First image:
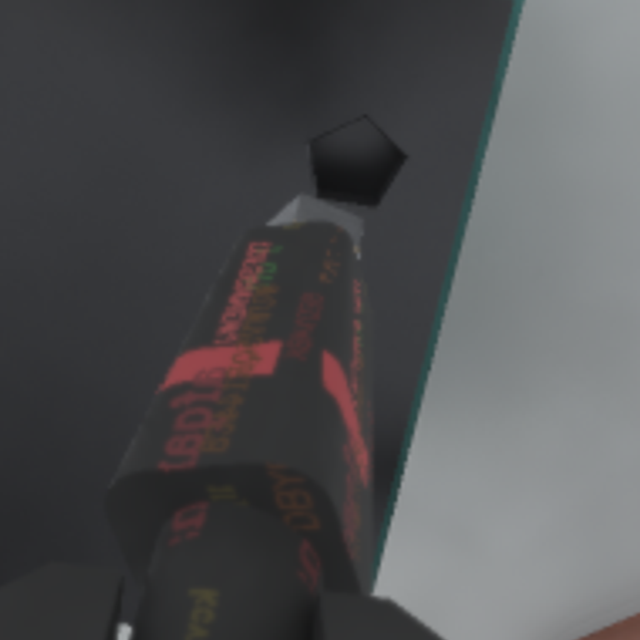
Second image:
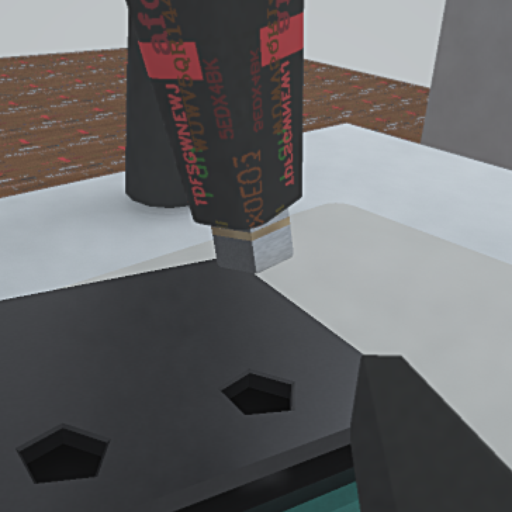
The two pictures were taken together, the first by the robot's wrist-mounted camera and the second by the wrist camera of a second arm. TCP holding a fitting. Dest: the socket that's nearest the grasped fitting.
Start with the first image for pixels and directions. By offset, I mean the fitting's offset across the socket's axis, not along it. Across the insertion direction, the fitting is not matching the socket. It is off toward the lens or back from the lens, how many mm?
Toward the lens, 1.4 mm.
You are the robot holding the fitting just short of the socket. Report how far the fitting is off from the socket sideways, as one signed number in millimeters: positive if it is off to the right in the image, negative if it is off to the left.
-5.5 mm
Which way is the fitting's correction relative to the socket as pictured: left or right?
Right
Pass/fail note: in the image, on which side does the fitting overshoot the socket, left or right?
Left
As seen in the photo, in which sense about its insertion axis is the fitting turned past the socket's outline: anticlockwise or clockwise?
anticlockwise
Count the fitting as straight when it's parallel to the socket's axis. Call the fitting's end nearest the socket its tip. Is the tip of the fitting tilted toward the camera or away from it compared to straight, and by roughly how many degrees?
Toward the camera, 9.5°
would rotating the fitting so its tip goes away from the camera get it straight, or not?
yes
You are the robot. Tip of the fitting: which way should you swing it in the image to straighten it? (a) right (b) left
b
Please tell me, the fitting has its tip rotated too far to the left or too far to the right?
Too far to the right.
